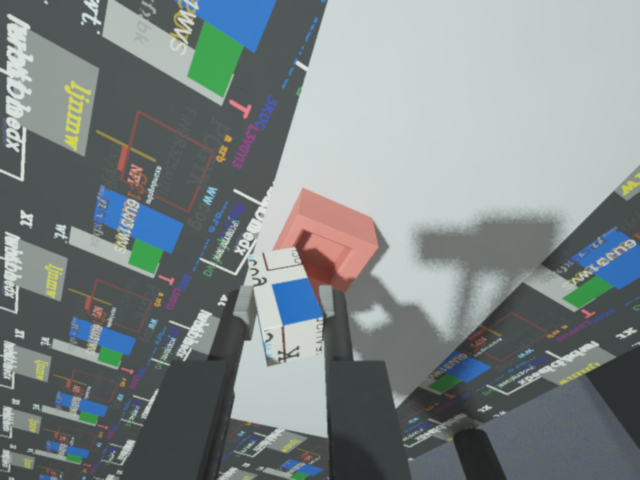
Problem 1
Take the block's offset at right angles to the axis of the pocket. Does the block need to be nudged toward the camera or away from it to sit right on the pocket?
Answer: Away from it

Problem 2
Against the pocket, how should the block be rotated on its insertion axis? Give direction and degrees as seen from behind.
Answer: Clockwise 24°

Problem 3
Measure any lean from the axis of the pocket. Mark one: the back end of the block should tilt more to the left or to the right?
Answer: left

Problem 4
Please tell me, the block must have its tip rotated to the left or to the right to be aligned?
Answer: To the right.

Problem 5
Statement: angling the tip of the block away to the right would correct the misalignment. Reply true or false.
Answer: true

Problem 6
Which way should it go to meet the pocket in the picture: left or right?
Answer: Right

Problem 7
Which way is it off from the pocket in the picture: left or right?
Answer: Left
